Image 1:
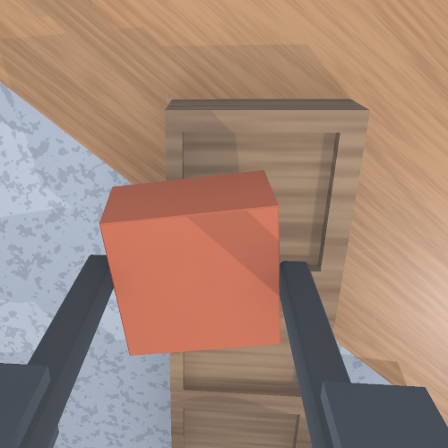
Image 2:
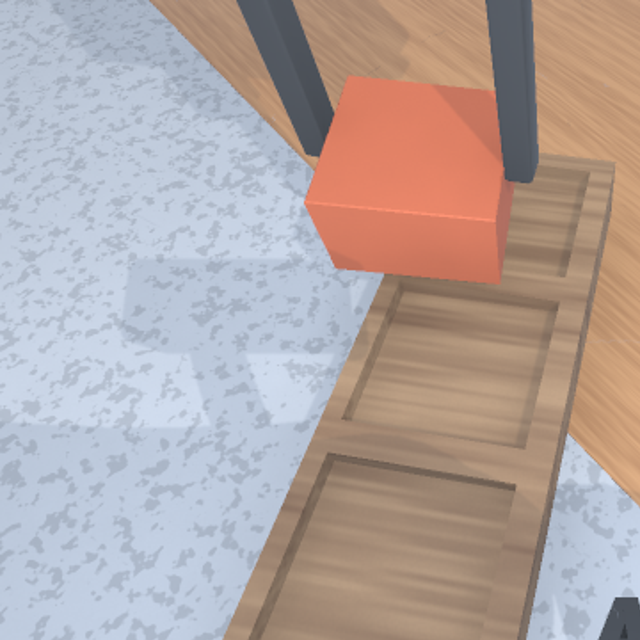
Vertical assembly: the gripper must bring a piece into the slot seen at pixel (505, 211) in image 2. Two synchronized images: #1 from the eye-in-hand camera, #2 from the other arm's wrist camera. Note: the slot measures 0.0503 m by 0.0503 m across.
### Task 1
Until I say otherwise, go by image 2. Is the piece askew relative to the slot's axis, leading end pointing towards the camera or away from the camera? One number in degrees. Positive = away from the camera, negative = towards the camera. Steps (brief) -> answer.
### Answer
If it were straight, the piece would be seen about 49° from end-on
It's seen about 44° from end-on
Its back end leans 49 - 44 = 5° towards the camera, so its leading end points away from the camera
=> +5
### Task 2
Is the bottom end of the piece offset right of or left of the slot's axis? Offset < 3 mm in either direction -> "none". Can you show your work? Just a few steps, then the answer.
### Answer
Leading end at [432, 214], slot at [505, 211]
Gap along the axis ≈ 6.2 mm
Pushed straight in, it lands at [436, 229]
Its miss has a component of 71.2 px left
Scale that way ≈ 3.02 px/mm
Offset = 71.2 / 3.02 = 23.6 mm
=> Left
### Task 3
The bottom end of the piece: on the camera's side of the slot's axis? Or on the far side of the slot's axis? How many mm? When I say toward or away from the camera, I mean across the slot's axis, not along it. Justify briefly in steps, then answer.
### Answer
Image 2: leading end at [432, 214], slot at [505, 211]
Image 1: leading end at [194, 243], slot at [254, 205]
Let g be the gap along the axis, d the offset away from image 2's camera, and s the offset to the right in image 2
s ≈ -23.6 mm
In image 2 it looks 0.9 mm out along the axis: 0.75 g + 0.66 d + 0.05 s = 0.9
In image 1 it looks 9.1 mm out along the axis: 0.36 g - 0.92 d - 0.14 s = 9.1
Solving: g = 6.2 mm, d = -3.9 mm
=> Camera's side, 3.9 mm
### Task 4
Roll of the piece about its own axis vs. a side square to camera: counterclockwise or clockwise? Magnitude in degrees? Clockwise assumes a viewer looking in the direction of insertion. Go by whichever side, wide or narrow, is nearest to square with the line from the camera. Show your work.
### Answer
Across its leading end, its midline runs from [354, 207] to [509, 222]
Square to the camera, that would run from [353, 226] to [508, 203]
So it's rolled about 19° clockwise
=> Clockwise, 19°
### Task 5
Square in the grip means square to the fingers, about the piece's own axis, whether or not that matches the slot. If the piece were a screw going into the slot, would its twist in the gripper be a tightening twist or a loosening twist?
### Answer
It would be a loosening twist of 6 degrees.
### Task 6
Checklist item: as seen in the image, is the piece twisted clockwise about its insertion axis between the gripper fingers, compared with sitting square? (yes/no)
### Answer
No
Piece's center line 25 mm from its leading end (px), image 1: [196, 284]
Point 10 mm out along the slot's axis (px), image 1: [256, 216]
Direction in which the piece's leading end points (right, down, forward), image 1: [0.03, -0.49, 0.87]
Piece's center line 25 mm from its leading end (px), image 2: [418, 149]
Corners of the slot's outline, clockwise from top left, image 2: [453, 154], [590, 171], [565, 277], [410, 255]
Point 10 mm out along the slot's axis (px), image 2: [502, 186]
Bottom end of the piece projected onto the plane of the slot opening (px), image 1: [195, 236]
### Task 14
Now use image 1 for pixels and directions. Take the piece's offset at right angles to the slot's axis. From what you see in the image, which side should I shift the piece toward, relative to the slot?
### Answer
The right
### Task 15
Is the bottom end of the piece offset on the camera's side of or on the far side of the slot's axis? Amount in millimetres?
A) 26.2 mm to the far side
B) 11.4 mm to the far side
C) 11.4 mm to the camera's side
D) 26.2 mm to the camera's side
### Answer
B
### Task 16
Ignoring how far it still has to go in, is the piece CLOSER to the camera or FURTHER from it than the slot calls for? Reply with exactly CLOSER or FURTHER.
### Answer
FURTHER
